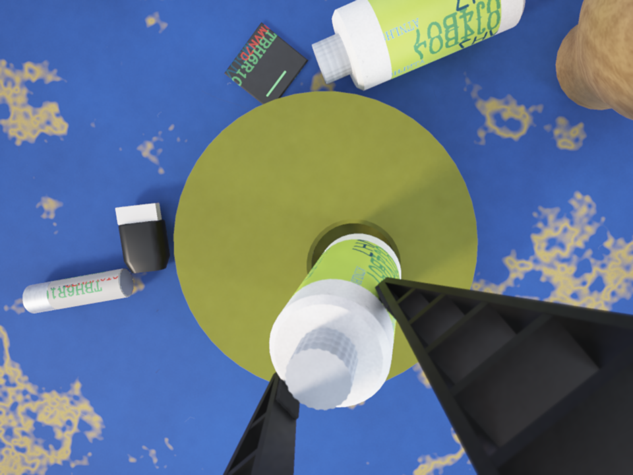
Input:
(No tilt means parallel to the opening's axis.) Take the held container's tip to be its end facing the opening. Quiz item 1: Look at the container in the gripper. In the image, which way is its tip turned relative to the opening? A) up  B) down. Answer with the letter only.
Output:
A
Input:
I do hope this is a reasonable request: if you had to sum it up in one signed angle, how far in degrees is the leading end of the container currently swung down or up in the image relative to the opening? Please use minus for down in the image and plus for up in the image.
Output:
+8°
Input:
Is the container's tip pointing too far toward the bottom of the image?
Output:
No
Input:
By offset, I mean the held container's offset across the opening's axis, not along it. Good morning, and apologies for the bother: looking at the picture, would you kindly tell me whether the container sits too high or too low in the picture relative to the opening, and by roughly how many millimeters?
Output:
Too low, by 2 mm
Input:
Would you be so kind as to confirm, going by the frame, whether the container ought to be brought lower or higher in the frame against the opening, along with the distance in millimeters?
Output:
Higher, 2 mm
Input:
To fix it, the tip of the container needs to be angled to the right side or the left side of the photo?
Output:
It needs to be angled to the left side.
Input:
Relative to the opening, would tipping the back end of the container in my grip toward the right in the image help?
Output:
Yes
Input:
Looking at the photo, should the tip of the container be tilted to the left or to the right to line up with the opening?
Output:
To the left.
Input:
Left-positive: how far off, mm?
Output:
-3 mm
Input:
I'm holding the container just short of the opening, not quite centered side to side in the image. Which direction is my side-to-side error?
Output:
Rightward.
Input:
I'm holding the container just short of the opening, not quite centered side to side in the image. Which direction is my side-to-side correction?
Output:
Leftward.
